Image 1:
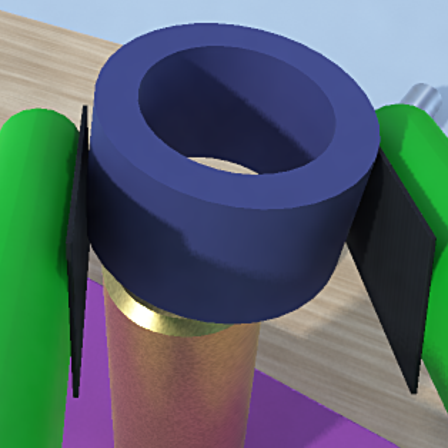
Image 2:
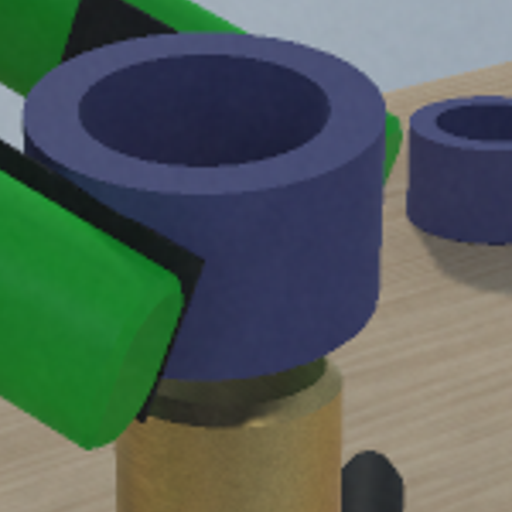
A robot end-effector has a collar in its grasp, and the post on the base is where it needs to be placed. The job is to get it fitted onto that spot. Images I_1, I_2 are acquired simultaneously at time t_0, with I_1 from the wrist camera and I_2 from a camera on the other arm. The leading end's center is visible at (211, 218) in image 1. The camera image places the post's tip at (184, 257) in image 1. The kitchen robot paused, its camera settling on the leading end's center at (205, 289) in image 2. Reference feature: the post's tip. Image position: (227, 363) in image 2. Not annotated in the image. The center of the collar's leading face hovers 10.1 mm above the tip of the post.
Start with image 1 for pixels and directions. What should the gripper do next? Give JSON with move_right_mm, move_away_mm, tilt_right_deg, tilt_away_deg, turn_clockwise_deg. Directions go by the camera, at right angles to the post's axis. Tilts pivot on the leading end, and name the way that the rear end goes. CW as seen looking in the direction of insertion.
{"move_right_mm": -3.7, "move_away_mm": 0.4, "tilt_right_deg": -6, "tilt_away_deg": -5, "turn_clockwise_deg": 0}
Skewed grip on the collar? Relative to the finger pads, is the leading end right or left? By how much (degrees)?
Left, 6.4°
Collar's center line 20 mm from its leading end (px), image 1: (234, 114)
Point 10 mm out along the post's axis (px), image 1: (185, 215)
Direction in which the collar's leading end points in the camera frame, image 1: [-0.10, 0.78, 0.62]
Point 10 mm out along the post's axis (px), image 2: (227, 280)
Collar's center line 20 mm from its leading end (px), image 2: (204, 122)
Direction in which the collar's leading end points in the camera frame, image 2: [0.01, 0.82, 0.57]
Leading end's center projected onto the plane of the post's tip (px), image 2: (206, 374)
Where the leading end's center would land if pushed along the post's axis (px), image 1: (208, 260)
